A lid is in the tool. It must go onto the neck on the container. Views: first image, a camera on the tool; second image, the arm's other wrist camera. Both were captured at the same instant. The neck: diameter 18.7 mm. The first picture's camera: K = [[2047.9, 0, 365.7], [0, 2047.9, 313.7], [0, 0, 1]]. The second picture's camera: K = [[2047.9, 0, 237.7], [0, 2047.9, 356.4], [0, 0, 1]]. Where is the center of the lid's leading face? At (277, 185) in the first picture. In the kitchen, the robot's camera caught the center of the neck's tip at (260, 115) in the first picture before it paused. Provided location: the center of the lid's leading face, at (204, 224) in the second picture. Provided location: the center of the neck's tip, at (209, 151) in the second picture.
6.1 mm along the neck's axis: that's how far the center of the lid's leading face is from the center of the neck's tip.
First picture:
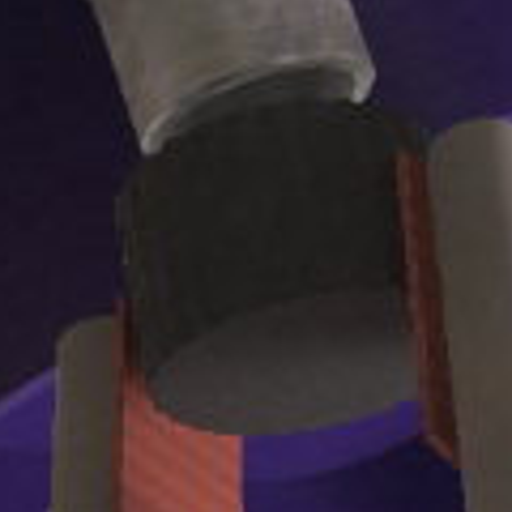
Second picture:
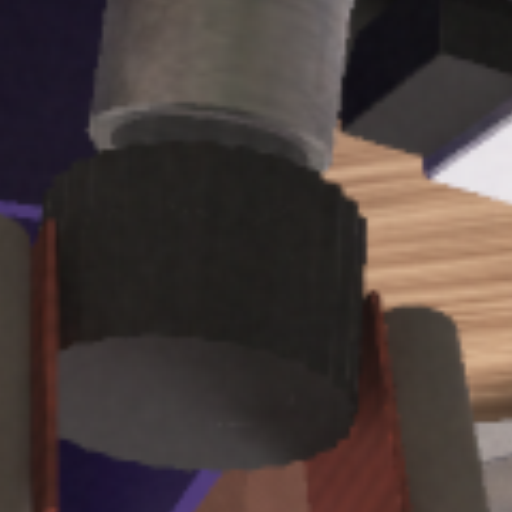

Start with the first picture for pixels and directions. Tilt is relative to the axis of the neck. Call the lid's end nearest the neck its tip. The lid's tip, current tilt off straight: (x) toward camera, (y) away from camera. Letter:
y
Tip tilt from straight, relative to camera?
9.9° away from the camera.
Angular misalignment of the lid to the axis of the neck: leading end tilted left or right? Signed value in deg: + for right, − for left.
6.5
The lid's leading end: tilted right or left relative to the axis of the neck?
right
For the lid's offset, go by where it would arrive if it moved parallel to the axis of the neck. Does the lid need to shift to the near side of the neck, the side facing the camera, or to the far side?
far
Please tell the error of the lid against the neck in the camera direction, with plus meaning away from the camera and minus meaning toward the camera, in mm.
-1.2 mm
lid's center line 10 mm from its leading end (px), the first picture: (303, 304)
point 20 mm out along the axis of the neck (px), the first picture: (346, 356)
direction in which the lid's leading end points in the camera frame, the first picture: [-0.20, -0.89, 0.41]
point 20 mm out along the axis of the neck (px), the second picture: (175, 407)
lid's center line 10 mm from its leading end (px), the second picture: (193, 345)
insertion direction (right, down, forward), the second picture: [0.12, -0.97, 0.22]
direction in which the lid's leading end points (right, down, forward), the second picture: [0.08, -0.91, 0.42]
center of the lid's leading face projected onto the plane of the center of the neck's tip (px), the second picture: (214, 147)
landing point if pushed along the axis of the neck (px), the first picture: (251, 113)
